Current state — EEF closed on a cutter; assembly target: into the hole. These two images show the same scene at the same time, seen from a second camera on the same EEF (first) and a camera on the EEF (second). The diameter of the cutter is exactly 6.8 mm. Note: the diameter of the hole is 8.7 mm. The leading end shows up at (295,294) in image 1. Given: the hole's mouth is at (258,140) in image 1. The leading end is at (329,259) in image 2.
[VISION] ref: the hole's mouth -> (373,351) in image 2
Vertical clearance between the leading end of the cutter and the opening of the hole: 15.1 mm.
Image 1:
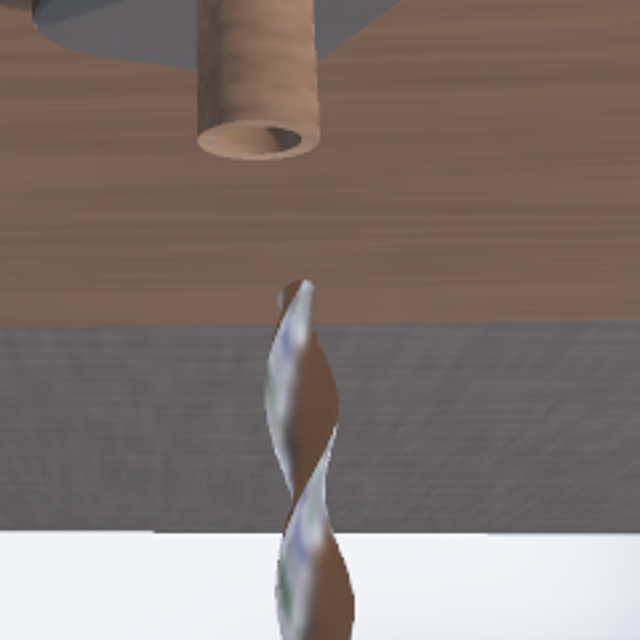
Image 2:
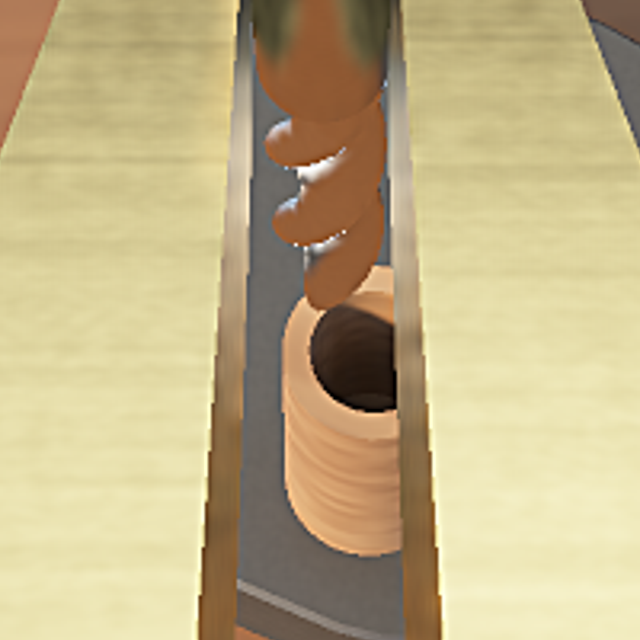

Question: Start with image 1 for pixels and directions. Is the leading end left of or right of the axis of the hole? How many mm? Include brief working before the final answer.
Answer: Leading end at (295,294), hole at (258,140)
Gap along the axis ≈ 15.1 mm
Pushed straight in, it lands at (288,140)
Its miss has a component of 30.1 px right
Scale that way ≈ 9.95 px/mm
Offset = 30.1 / 9.95 = 3.0 mm
Final answer: right, 3.0 mm

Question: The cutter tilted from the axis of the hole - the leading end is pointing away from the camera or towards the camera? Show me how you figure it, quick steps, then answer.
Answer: If it were straight, the cutter would be seen about 76° from end-on
It's seen about 67° from end-on
Its back end leans 76 - 67 = 9° towards the camera, so its leading end points away from the camera
Final answer: away

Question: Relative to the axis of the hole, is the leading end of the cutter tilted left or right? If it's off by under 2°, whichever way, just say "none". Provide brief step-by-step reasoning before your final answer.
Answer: Leading end at (295,294)
20 mm back along its center line: (309,514)
If it were straight, that would be at (304,523)
The difference has a component of 4.7 px right
At about 11.28 px/mm, that's 4.7 / 11.28 = 0.4 mm
Its back end leans asin(0.4 / 20) = 1° that way, so its leading end points left
Final answer: none

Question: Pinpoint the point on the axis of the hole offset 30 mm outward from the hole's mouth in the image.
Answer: (268,461)

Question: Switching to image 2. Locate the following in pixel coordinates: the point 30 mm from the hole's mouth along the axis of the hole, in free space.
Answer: (381,158)

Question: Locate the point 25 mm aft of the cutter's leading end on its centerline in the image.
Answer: (325,151)

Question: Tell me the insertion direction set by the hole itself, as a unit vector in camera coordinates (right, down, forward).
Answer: [0.00, 0.55, 0.83]

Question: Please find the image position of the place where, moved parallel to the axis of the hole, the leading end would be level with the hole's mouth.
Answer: (328,351)
